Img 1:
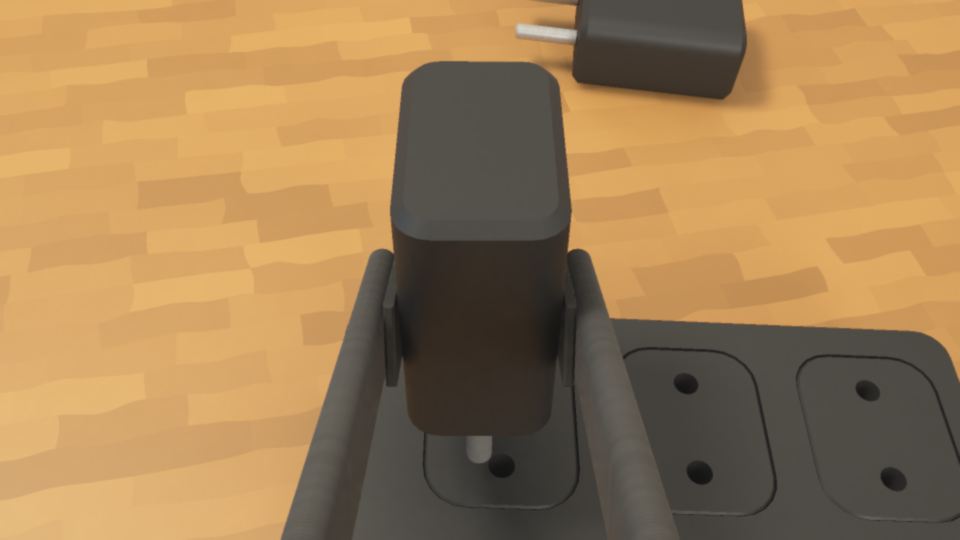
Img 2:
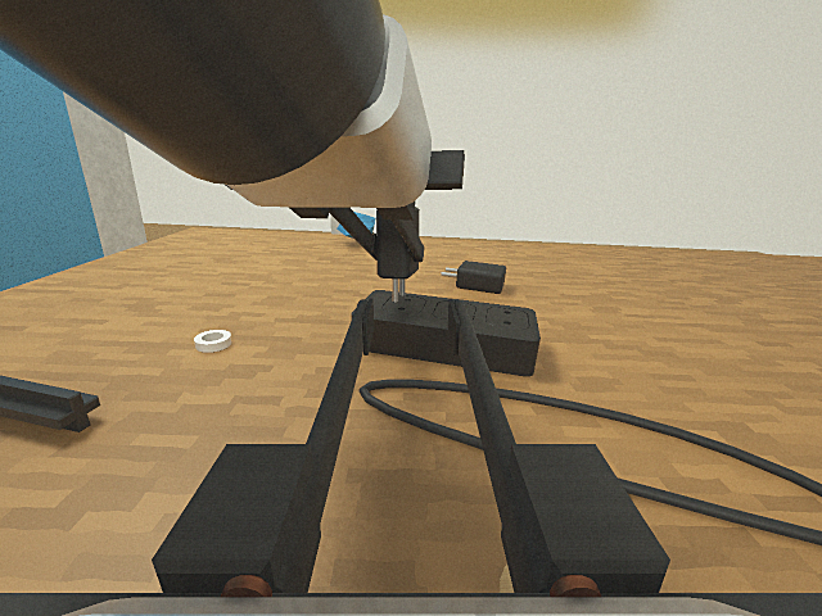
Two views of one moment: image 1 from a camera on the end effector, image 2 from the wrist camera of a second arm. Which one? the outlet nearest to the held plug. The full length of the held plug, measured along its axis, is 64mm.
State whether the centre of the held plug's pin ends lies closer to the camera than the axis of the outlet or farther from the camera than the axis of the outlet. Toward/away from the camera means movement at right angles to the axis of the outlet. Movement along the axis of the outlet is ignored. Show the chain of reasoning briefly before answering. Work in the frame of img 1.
Img 1: lower end at (479, 409), outlet at (501, 419)
Img 2: lower end at (399, 298), outlet at (404, 304)
Let g be the gap along the axis, d the offset away from img 1's camera, and s the offset to the right in img 1
s ≈ -4.3 mm
In img 1 it looks 1.0 mm out along the axis: 0.5 g + 0.87 d + 0.02 s = 1.0
In img 2 it looks 3.9 mm out along the axis: 0.93 g + 0.34 d - 0.13 s = 3.9
Solving: g = 4.0 mm, d = -1.0 mm
Answer: Closer
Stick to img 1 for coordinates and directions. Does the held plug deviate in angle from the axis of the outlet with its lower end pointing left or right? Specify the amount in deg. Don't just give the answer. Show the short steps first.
Lower end at (479, 409)
50 mm back along its center line: (480, 209)
If it were straight, that would be at (502, 233)
The difference has a component of 25.9 px left
At about 6.93 px/mm, that's 25.9 / 6.93 = 3.7 mm
Its upper end leans asin(3.7 / 50) = 4° that way, so its lower end points right
Answer: 4 degrees right
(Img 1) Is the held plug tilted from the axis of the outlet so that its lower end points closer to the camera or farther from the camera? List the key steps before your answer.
If it were straight, the held plug would be seen about 30° from end-on
It's seen about 35° from end-on
Its upper end leans 35 - 30 = 5° farther from the camera, so its lower end points closer to the camera
Answer: Closer
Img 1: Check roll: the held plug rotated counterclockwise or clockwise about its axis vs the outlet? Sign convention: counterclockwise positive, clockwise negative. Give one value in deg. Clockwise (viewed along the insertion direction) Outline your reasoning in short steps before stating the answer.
Across its lower end, its midline runs from (467, 409) to (490, 409)
Matched to the outlet, that would run from (467, 409) to (490, 409)
So it's rolled about 0°
Answer: 0
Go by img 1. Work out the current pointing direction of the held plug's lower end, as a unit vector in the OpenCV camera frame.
[0.00, 0.69, 0.72]
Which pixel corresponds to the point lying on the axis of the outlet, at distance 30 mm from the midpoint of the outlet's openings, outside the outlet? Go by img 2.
(406, 264)
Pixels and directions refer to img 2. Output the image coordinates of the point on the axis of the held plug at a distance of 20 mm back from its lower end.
(398, 271)
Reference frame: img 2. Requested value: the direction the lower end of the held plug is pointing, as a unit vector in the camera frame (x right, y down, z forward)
[-0.01, 0.96, 0.27]
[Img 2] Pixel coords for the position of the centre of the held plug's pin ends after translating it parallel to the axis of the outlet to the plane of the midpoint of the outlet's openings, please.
(398, 303)
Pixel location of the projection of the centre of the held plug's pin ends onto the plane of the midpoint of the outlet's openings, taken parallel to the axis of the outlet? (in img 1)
(477, 420)
